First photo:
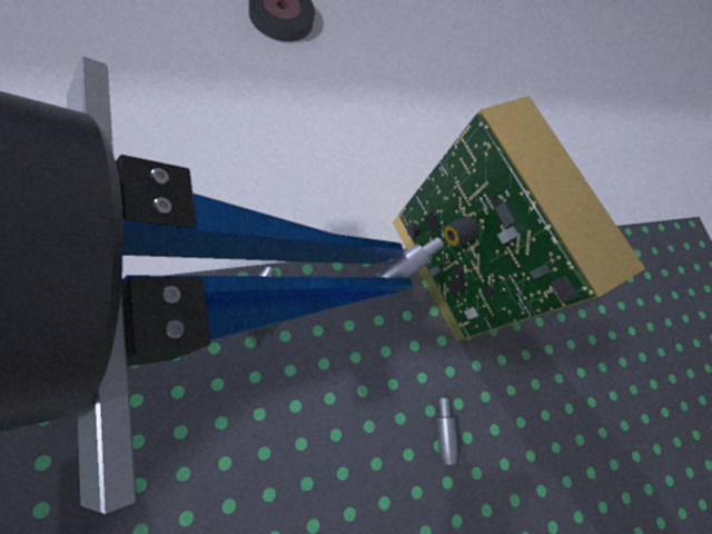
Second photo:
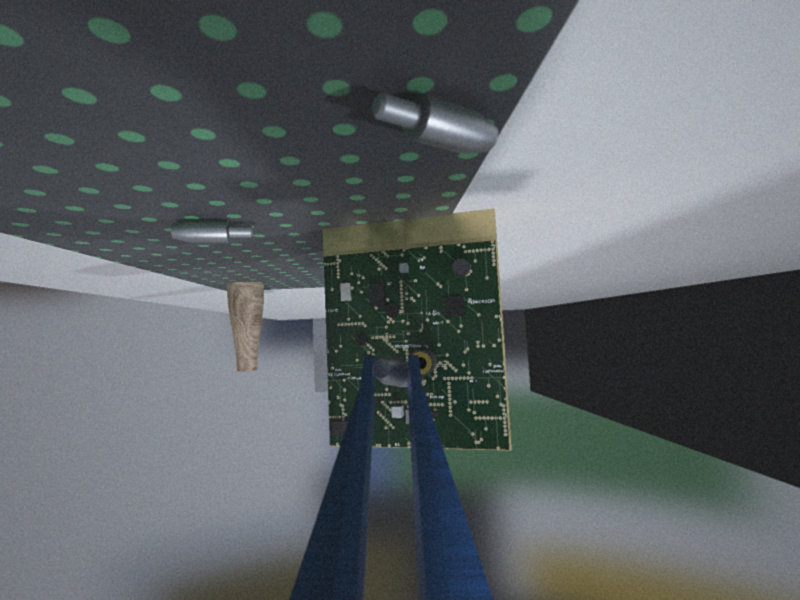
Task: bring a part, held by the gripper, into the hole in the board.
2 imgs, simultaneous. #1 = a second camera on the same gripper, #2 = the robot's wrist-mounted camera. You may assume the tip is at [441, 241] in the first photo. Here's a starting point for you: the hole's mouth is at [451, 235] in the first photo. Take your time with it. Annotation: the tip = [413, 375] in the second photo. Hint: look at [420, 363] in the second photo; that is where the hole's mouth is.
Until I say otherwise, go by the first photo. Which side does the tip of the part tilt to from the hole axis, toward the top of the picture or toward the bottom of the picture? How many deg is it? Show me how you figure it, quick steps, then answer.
Tip at [441, 241]
30 mm back along its center line: [388, 276]
If it were straight, that would be at [386, 265]
The difference has a component of 11.1 px toward the bottom of the picture
At about 2.28 px/mm, that's 11.1 / 2.28 = 4.9 mm
Its rear end leans asin(4.9 / 30) = 9° that way, so its tip points toward the top of the picture
Answer: 9° up

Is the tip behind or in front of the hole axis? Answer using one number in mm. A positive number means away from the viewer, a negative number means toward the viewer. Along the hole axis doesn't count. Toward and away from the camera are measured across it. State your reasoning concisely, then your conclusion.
Tip at [441, 241], hole at [451, 235]
Gap along the axis ≈ 9.7 mm
Pushed straight in, it lands at [457, 234]
Its miss has a component of 5.9 px toward the viewer
Scale that way ≈ 1.26 px/mm
Offset = 5.9 / 1.26 = 4.7 mm
Answer: -4.7

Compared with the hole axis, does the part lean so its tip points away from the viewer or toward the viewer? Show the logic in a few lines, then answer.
If it were straight, the part would be seen about 56° from end-on
It's seen about 66° from end-on
Its rear end leans 66 - 56 = 10° away from the viewer, so its tip points toward the viewer
Answer: Toward
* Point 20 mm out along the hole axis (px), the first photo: [417, 250]
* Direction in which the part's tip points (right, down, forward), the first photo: [0.83, -0.52, 0.22]
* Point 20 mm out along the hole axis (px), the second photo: [411, 367]
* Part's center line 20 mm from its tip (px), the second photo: [396, 372]
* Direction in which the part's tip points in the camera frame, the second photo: [0.37, 0.25, 0.89]
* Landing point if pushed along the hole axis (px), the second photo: [417, 373]

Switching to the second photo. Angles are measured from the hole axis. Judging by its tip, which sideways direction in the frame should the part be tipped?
Left

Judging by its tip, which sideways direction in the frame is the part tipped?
Right
